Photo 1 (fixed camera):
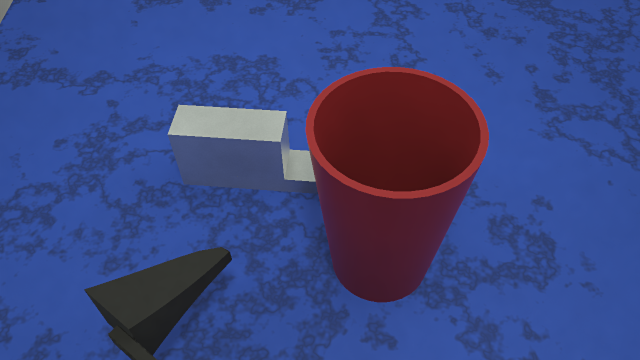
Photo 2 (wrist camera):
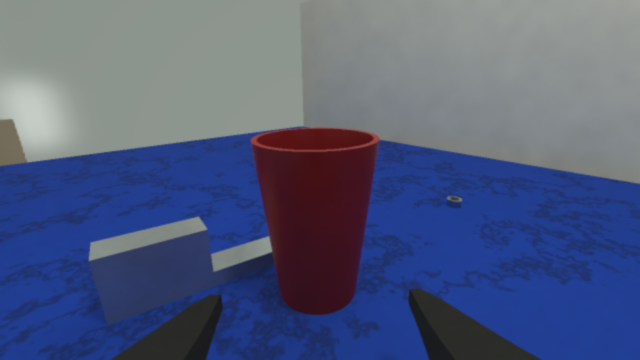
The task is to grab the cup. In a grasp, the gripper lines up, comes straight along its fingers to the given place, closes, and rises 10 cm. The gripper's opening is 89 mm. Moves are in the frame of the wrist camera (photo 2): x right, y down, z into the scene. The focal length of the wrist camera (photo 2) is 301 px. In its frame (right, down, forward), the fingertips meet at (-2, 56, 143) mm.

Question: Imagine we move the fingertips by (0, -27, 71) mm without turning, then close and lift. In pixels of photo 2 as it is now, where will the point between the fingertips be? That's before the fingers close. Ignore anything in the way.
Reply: (317, 221)

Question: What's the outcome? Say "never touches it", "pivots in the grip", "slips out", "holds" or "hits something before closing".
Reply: holds
